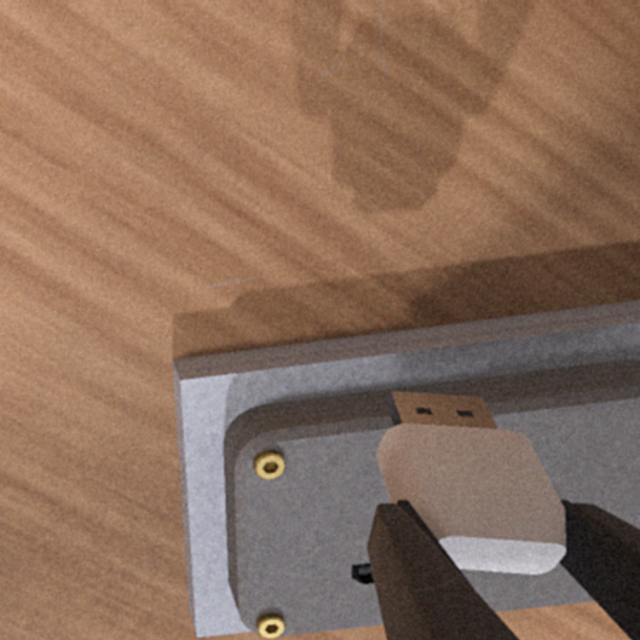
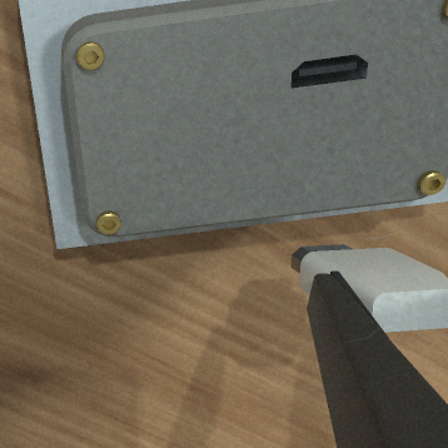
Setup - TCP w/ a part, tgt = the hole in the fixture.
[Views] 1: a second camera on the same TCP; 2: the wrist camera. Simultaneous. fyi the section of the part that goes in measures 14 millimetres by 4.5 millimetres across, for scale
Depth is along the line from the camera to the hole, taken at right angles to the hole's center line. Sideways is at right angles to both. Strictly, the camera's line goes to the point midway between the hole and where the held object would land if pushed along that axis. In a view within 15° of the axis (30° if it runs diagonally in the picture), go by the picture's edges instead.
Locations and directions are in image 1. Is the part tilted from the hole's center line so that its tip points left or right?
right

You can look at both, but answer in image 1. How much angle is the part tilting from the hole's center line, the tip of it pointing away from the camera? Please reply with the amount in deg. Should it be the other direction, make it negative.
-8

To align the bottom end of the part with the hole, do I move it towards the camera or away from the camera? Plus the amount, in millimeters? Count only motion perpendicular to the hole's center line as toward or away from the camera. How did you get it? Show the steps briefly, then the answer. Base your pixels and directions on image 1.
Image 1: tip at [431, 402], hole at [390, 571]
Image 2: tip at [321, 255], hole at [329, 70]
Let g be the gap along the axis, d the offset away from image 1's camera, and s the offset to the right in image 1
s ≈ 22.4 mm
In image 1 it looks -19.3 mm out along the axis: 0.74 g + 0.67 d - 0.06 s = -19.3
In image 2 it looks 23.5 mm out along the axis: 0.52 g - 0.81 d - 0.27 s = 23.5
Solving: g = 5.5 mm, d = -32.9 mm
Answer: away, 32.9 mm

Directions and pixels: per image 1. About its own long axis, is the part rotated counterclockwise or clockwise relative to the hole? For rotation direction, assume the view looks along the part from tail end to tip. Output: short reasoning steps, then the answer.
Across its tip, its midline runs from [386, 400] to [476, 405]
Matched to the hole, that would run from [384, 404] to [478, 401]
So it's rolled about 8° clockwise
Answer: clockwise

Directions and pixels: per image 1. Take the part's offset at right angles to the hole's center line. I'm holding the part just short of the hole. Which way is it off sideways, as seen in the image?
Right.

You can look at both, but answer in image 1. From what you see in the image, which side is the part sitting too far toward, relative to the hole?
The right
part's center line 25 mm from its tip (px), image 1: [486, 534]
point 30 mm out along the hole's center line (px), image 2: [418, 131]
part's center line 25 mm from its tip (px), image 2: [403, 302]
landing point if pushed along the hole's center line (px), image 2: [310, 240]
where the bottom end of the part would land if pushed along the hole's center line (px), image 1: [415, 386]

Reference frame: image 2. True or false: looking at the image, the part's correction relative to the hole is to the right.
True

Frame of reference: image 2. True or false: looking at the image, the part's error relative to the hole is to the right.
False

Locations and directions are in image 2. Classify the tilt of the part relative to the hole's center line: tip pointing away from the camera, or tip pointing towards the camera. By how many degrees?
away, 7 degrees

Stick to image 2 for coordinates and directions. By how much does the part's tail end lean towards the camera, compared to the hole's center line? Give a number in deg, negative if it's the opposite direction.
7
